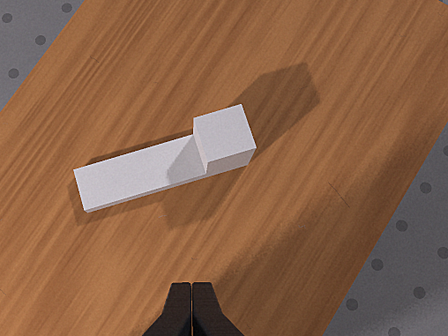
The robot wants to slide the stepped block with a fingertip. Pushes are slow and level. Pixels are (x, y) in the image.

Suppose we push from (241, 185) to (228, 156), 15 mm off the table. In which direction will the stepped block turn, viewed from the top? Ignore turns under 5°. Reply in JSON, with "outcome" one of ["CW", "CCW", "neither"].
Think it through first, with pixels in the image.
In the image, it goes mostly up.
The center of mass is at (187, 156).
The push's line passes right of the center of mass.
Pushing up, right of the center of mass, turns it counterclockwise.
Answer: {"outcome": "CCW"}
